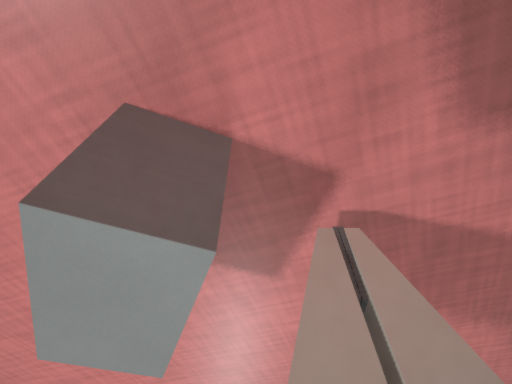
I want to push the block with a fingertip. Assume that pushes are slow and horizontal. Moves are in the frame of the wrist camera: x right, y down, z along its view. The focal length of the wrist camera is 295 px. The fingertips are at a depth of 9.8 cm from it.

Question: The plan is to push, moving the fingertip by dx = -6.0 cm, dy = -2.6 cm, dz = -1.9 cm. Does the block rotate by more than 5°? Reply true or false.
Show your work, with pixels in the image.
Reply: The push goes from (333, 242) to (126, 157).
In the image, it goes mostly left.
The center of mass is at (143, 239). Projected to the push's height, it's at (153, 215).
The push's line passes above the center of mass.
Pushing left, above the center of mass, turns it counterclockwise.
Answer: true
